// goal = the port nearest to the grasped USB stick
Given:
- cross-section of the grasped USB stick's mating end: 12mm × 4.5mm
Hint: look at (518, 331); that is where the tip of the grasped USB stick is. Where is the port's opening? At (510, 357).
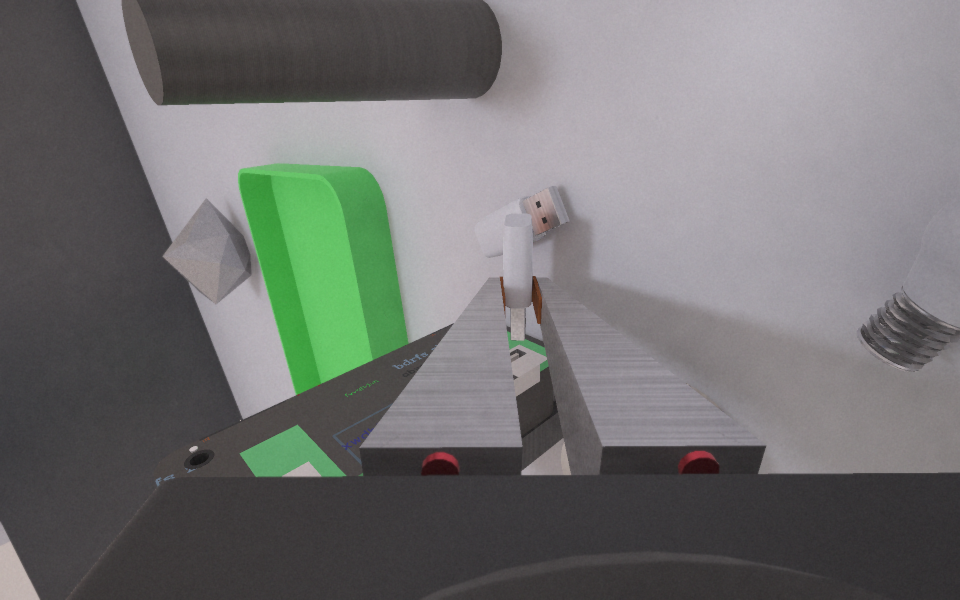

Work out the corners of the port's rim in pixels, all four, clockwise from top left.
(492, 362), (517, 348), (527, 353), (502, 367)

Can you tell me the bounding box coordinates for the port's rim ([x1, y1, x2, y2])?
[492, 348, 527, 367]

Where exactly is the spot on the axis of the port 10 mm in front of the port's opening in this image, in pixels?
(509, 332)

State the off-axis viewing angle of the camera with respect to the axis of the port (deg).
58.4°

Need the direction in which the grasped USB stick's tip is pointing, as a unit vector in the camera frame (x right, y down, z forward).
[0.04, 0.90, 0.44]

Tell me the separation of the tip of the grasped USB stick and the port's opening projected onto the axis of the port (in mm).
13.4 mm

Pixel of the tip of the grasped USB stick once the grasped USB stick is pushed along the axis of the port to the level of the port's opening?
(519, 366)

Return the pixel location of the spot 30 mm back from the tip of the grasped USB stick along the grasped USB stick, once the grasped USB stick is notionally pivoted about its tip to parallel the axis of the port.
(517, 243)

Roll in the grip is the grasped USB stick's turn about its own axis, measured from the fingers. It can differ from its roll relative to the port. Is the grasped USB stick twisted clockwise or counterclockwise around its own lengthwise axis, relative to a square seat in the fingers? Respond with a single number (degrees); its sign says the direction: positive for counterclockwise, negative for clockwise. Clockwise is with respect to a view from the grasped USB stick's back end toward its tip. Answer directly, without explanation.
-6.8

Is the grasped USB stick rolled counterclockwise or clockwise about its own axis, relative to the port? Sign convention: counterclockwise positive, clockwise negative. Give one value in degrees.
39.8

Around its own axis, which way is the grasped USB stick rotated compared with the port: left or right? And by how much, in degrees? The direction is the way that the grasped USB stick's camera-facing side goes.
right, 39.8°

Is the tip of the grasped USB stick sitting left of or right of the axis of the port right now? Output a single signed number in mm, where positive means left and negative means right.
-3.0

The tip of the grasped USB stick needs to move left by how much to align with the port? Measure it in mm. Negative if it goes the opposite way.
3.0

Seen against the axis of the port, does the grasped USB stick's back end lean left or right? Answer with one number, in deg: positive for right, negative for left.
0.6

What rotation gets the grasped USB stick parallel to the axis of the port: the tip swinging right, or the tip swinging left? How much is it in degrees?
right, 0.6°

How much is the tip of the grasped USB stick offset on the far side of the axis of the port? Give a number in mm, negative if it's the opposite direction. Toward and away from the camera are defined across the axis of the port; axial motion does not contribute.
-5.6

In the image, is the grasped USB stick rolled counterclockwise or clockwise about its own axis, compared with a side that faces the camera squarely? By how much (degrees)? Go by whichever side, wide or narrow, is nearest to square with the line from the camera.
clockwise, 2.9°

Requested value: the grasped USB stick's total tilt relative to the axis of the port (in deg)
1.6°
